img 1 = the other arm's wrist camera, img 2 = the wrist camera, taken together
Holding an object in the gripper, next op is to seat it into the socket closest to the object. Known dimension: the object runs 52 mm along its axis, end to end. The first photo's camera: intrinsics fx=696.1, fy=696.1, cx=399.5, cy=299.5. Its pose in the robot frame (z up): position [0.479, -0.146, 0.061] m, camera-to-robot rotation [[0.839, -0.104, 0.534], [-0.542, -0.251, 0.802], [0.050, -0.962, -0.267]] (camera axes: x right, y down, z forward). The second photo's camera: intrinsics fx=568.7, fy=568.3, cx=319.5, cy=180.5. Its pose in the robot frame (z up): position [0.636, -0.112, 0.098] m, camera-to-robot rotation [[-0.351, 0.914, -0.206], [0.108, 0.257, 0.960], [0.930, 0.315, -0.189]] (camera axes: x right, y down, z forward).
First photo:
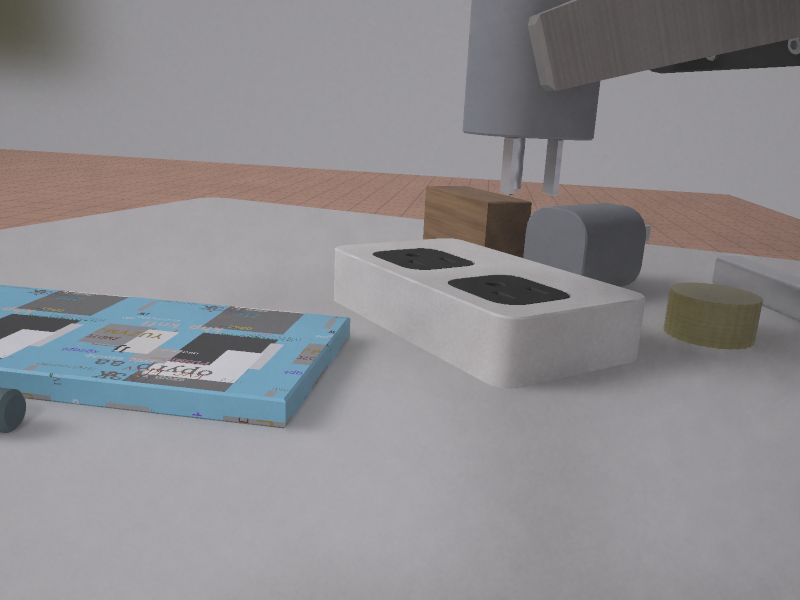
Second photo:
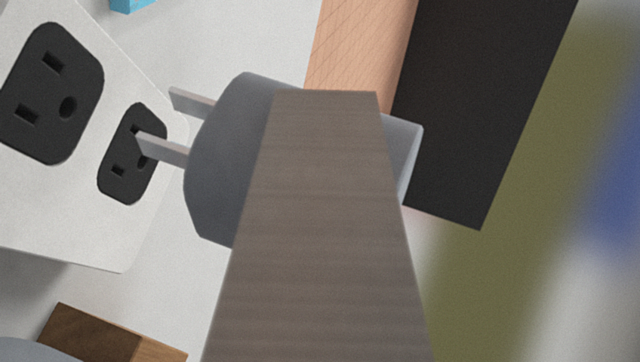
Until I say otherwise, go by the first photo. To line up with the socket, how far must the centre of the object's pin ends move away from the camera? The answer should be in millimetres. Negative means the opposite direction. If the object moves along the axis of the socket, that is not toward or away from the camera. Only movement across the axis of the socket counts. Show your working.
The first photo: tip at (520, 192), socket at (508, 288)
The second photo: tip at (161, 134), socket at (54, 98)
Let g be the gap along the axis, d the offset away from the first photo's camera, and s the offset to the right in the first photo
s ≈ 0.9 mm
In the first photo it looks 27.1 mm out along the axis: 0.97 g + 0.24 d = 27.1
In the second photo it looks -0.1 mm across the axis (down is positive): 0.81 d + 0.59 s = -0.1
Solving: g = 28.1 mm, d = -0.8 mm
Final answer: 0.8

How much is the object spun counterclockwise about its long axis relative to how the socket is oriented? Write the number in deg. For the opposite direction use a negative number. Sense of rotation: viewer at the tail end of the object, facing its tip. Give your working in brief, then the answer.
Across its tip, its midline runs from (497, 191) to (544, 192)
Matched to the socket, that would run from (501, 192) to (539, 191)
So it's rolled about 19° clockwise
Final answer: -19
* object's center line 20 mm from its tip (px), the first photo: (527, 117)
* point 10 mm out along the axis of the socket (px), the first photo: (511, 254)
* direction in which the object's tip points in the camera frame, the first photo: [-0.05, 0.96, 0.26]
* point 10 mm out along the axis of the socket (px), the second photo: (92, 111)
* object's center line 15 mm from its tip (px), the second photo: (224, 156)
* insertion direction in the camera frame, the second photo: [-0.93, -0.31, 0.19]
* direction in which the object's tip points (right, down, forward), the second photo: [-0.93, -0.32, 0.18]
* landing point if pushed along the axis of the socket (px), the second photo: (51, 96)
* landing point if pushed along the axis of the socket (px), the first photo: (511, 289)

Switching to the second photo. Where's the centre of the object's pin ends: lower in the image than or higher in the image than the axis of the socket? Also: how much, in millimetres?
0.1 mm higher

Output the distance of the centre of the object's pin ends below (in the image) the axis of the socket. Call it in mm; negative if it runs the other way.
-0.1
